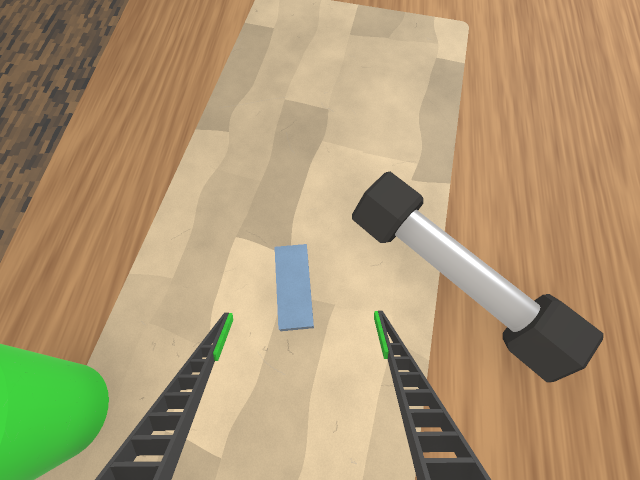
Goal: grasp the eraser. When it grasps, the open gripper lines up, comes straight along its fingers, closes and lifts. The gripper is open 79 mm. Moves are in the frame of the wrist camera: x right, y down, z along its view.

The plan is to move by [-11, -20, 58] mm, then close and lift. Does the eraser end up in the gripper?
Yes.
